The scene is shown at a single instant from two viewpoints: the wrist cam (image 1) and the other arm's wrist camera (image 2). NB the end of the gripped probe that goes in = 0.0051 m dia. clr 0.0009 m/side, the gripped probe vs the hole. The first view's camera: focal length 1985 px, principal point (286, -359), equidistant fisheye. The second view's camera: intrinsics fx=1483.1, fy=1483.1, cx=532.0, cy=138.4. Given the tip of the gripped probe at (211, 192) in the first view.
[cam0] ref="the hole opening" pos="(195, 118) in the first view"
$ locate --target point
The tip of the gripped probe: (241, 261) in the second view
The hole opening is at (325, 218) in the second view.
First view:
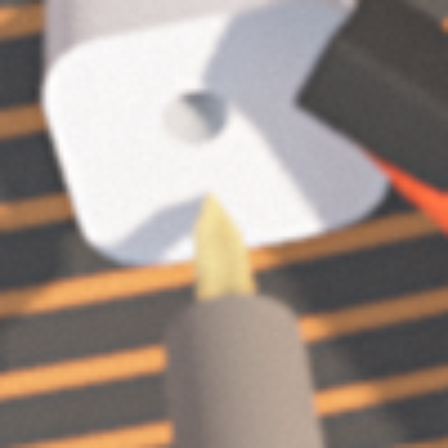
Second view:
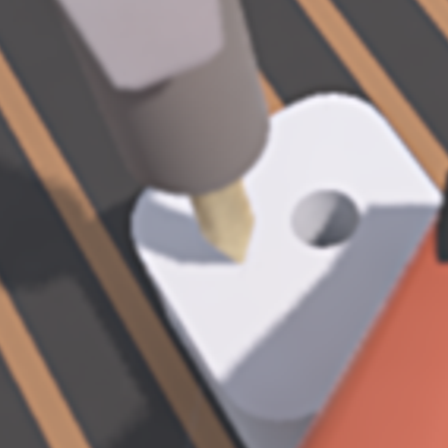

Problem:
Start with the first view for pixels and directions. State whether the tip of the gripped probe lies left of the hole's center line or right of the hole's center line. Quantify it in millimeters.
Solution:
right, 0.7 mm
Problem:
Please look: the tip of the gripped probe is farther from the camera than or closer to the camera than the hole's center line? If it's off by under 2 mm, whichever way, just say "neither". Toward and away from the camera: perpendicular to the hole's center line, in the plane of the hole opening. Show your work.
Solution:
The first view: leading end at (211, 192), hole at (195, 118)
The second view: leading end at (241, 261), hole at (325, 218)
Let g be the gap along the axis, d the offset away from the first view's camera, and s the offset to the right in the first view
s ≈ 0.7 mm
In the first view it looks 7.5 mm out along the axis: 0.57 g + 0.82 d = 7.5
In the second view it looks -8.7 mm across the axis (right is positive): -0.98 d + 0.21 s = -8.7
Solving: g = 0.2 mm, d = 9.0 mm
Answer: farther
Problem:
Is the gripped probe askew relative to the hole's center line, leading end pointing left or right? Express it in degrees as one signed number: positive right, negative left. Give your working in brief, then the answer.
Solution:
Leading end at (211, 192)
30 mm back along its center line: (239, 397)
If it were straight, that would be at (237, 396)
The difference has a component of 2.7 px right
At about 11.6 px/mm, that's 2.7 / 11.6 = 0.2 mm
Its tail end leans asin(0.2 / 30) = 0° that way
Answer: 0
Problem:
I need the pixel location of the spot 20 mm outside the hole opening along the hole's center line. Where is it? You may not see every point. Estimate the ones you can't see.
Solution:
(210, 246)
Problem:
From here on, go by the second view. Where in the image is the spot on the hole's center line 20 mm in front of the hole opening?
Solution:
(298, 104)
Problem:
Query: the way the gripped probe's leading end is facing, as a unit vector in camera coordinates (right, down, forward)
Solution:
[0.00, 0.54, 0.84]
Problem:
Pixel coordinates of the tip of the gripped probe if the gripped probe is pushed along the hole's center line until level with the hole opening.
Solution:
(241, 262)
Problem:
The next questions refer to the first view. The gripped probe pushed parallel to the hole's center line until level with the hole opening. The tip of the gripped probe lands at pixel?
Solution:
(211, 191)
